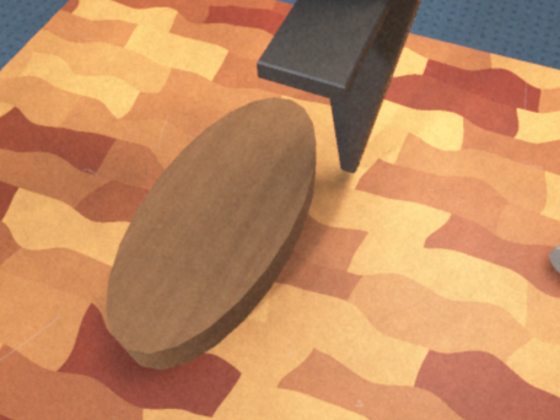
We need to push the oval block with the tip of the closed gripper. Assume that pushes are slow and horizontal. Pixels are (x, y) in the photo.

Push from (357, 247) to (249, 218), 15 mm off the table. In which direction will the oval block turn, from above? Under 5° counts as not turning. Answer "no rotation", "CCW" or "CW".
no rotation
